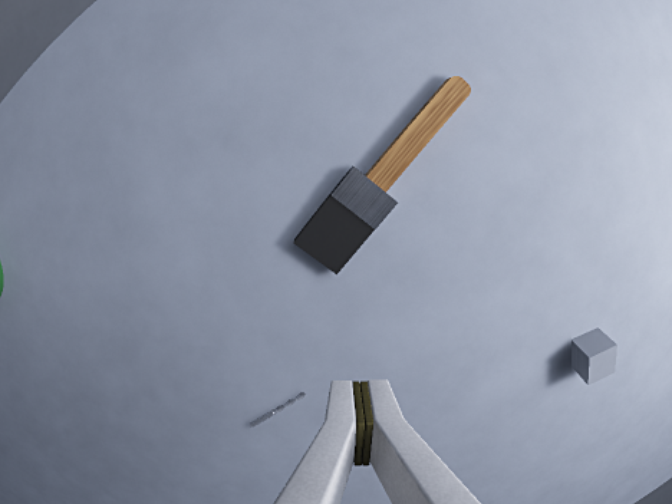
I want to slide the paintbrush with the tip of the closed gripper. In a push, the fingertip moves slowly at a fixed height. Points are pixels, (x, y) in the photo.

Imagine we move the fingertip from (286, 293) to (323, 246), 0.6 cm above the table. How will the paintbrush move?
It slides along with almost no turn.

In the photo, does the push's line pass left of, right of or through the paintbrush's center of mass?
Through it

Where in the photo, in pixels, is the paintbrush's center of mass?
(375, 183)

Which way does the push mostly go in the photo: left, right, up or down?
up
